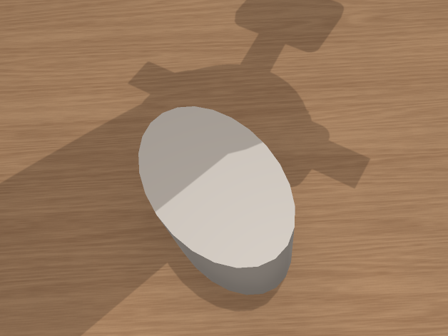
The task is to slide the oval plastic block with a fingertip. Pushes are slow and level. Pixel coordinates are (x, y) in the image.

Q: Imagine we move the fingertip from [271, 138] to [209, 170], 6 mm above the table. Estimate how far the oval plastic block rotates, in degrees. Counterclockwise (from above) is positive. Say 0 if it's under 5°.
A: 27
